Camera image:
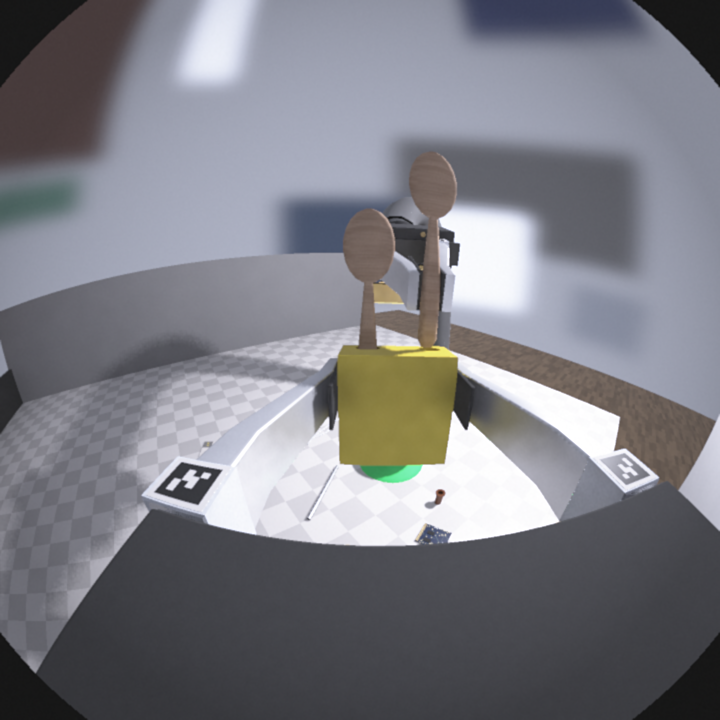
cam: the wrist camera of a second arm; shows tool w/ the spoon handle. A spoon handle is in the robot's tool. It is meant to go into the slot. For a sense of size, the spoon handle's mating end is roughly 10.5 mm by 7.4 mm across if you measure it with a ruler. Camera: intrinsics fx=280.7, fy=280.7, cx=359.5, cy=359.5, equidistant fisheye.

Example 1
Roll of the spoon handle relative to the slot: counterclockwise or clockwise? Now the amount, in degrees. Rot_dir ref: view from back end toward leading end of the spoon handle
Counterclockwise, 8°
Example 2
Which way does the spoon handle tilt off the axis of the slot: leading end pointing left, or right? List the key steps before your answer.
Leading end at (426, 346)
50 mm back along its center line: (432, 254)
If it were straight, that would be at (428, 254)
The difference has a component of 3.3 px right
At about 1.87 px/mm, that's 3.3 / 1.87 = 1.8 mm
Its back end leans asin(1.8 / 50) = 2° that way, so its leading end points left
Final answer: Left
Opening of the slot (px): (428, 349)
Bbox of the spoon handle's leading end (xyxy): [420, 345, 431, 347]
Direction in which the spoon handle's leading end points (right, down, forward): [-0.04, 0.97, 0.25]
